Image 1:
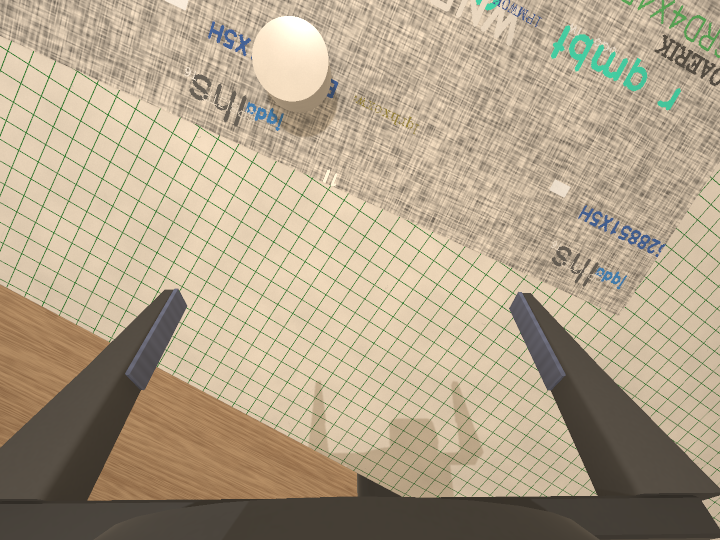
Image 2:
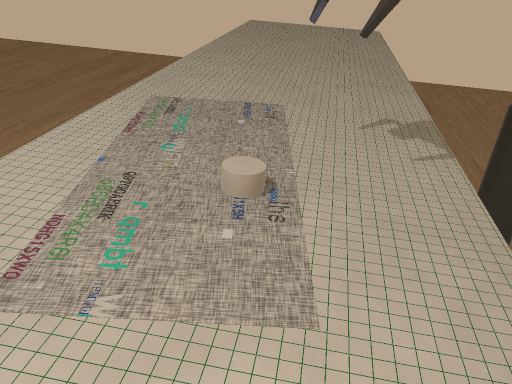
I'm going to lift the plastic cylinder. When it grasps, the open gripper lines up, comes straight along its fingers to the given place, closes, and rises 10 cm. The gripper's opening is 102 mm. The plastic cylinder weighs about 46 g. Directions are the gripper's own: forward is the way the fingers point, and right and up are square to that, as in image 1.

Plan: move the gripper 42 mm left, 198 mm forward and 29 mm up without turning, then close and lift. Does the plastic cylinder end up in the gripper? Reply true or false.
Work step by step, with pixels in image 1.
Open fingertips: (220, 58) and (366, 62)
Their height above the table: 6 mm
Way in: clear.
The fingers overlap it by 27 mm from their tips.
Width at the pads: 48 mm
Once gripped, the pads press on it head-on.
Weight: about 46 g
Center of mass: (294, 68)
The pads can hold that.
Answer: true
